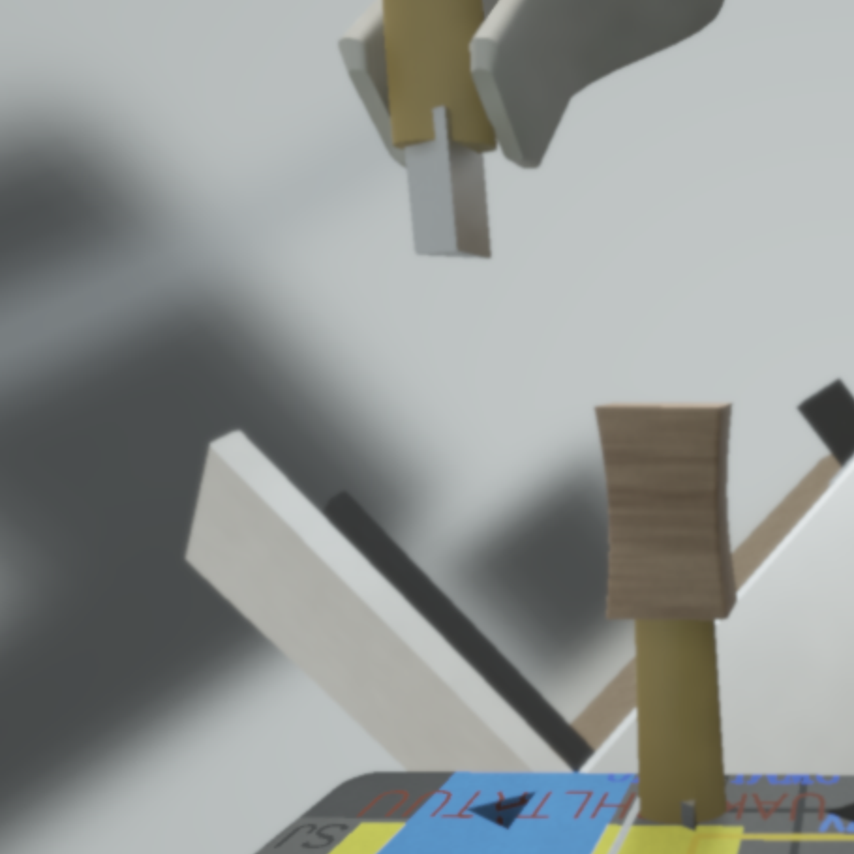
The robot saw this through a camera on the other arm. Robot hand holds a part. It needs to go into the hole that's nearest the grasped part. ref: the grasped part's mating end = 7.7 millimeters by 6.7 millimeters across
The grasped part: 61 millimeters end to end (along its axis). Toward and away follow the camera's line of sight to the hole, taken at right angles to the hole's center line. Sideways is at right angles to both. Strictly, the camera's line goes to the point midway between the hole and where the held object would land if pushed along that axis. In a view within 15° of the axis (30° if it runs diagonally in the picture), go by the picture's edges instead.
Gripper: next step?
It's lined up and straight, so push it straight in.
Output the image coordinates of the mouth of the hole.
(504, 809)
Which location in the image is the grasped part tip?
(455, 255)
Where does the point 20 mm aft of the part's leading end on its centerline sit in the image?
(437, 56)
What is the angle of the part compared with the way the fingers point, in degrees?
47°
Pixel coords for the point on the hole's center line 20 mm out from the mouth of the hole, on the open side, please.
(490, 657)
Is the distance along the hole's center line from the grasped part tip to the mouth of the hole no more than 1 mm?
no
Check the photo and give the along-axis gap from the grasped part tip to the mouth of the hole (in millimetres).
66.6 mm
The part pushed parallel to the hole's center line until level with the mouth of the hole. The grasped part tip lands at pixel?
(503, 809)
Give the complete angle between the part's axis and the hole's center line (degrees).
0°
